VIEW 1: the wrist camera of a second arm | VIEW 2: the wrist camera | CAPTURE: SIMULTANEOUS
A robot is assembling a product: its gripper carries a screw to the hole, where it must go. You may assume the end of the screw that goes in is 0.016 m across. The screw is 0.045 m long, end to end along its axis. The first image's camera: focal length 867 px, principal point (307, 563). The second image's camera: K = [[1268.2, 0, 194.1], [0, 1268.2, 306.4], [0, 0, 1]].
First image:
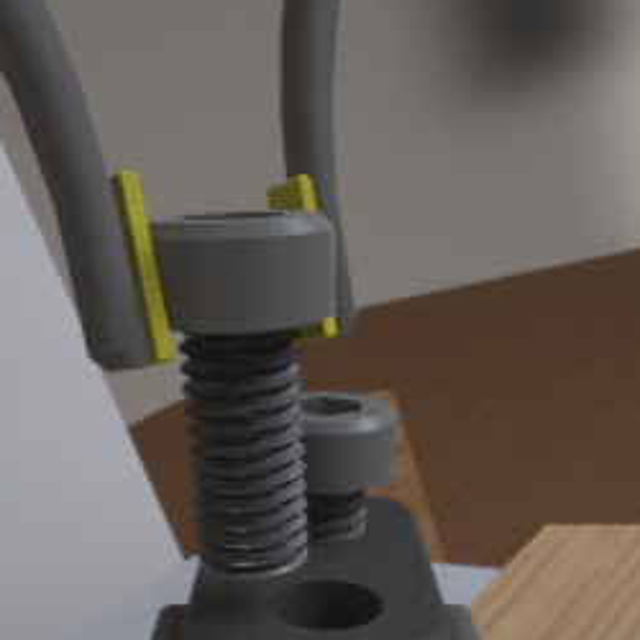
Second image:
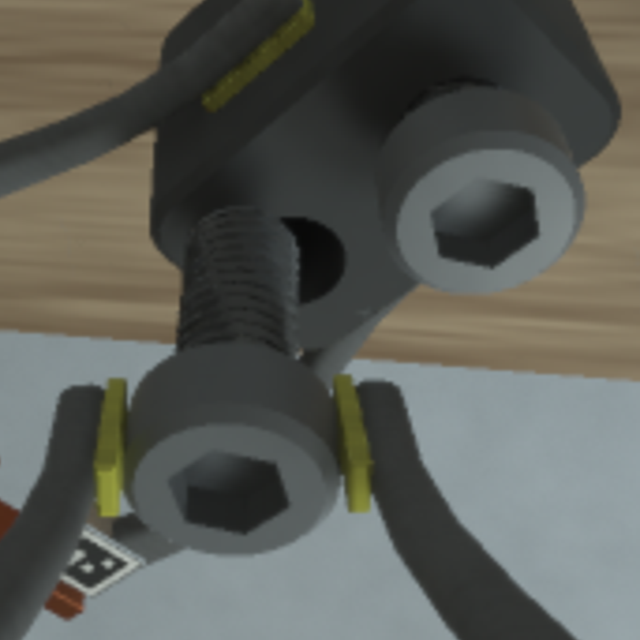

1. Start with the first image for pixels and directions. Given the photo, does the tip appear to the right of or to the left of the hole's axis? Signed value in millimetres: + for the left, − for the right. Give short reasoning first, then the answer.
Tip at (253, 559), hole at (326, 603)
Gap along the axis ≈ 7.0 mm
Pushed straight in, it lands at (254, 603)
Its miss has a component of 72.1 px to the left
Scale that way ≈ 6.9 px/mm
Offset = 72.1 / 6.9 = 10.4 mm
So: 10.4
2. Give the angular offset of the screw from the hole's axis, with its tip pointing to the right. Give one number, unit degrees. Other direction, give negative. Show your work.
Tip at (253, 559)
30 mm back along its center line: (239, 345)
If it were straight, that would be at (247, 343)
The difference has a component of 7.9 px to the left
At about 7.85 px/mm, that's 7.9 / 7.85 = 1.0 mm
Its tail end leans asin(1.0 / 30) = 2° that way, so its tip points to the right
So: 2
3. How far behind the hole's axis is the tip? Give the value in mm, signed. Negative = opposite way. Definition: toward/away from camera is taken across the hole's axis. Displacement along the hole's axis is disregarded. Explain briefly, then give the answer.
The first image: tip at (253, 559), hole at (326, 603)
The second image: tip at (241, 250), hole at (290, 262)
Let g be the gap along the axis, d the offset away from the first image's camera, and s the offset to the right in the first image
s ≈ -10.4 mm
In the first image it looks 6.2 mm out along the axis: 0.9 g + 0.44 d + 0.02 s = 6.2
In the second image it looks -2.2 mm out along the axis: 0.61 g - 0.52 d + 0.6 s = -2.2
Solving: g = 6.9 mm, d = 0.4 mm
So: 0.4
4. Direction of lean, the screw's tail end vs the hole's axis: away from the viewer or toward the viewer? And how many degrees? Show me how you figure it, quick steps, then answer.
If it were straight, the screw would be seen about 67° from end-on
It's seen about 65° from end-on
Its tail end leans 67 - 65 = 2° toward the viewer, so its tip points away from the viewer
So: Toward, 2 degrees
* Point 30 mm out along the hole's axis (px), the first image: (328, 398)
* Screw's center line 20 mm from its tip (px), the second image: (236, 344)
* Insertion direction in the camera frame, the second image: [0.01, -0.63, 0.77]
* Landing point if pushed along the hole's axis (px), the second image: (240, 221)
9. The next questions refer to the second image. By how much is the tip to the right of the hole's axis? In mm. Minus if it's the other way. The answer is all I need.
-6.9
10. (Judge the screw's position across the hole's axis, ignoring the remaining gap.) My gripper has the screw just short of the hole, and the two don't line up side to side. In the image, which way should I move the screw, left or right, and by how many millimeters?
Right, 6.9 mm
